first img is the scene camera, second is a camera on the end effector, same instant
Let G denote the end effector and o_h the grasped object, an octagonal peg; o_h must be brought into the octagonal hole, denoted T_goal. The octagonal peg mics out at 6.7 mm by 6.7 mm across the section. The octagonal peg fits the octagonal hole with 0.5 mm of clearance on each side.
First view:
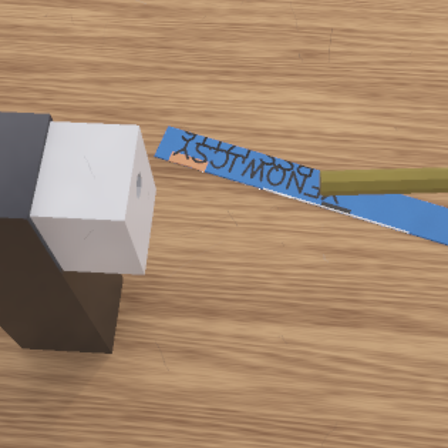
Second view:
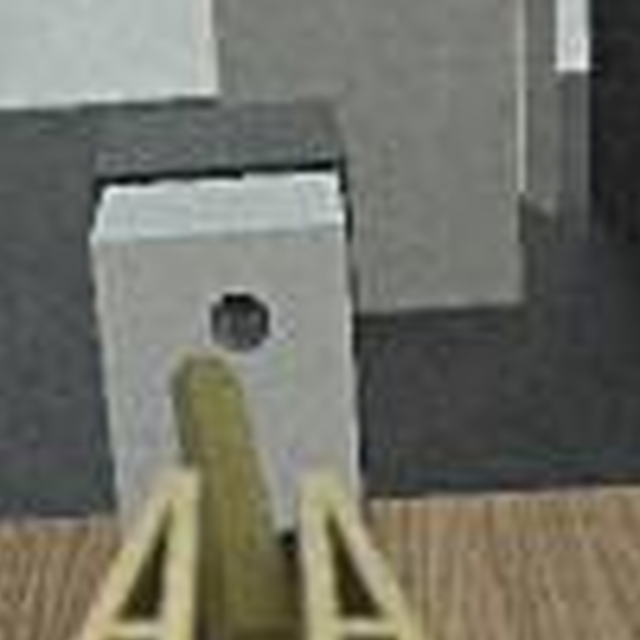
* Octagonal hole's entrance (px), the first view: (138, 185)
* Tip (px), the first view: (320, 183)
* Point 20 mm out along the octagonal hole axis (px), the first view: (203, 188)
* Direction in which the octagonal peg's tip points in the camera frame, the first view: [-1.00, 0.03, 0.01]
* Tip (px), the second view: (204, 389)
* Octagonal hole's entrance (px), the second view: (239, 323)
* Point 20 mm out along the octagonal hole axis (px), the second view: (239, 376)
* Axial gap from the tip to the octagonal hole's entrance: 54.8 mm
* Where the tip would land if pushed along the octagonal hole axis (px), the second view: (212, 237)
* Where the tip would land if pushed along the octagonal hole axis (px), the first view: (132, 174)
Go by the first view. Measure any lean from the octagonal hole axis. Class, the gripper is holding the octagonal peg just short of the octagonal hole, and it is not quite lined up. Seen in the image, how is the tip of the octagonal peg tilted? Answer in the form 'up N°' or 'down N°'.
down 4°
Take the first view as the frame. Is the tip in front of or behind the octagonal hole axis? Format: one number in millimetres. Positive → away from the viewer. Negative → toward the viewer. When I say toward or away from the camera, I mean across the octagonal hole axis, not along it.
-11.2
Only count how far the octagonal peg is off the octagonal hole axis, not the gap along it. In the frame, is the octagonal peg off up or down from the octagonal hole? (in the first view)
up
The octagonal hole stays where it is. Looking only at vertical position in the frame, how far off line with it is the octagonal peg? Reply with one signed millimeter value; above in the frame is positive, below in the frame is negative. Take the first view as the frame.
+3.2 mm
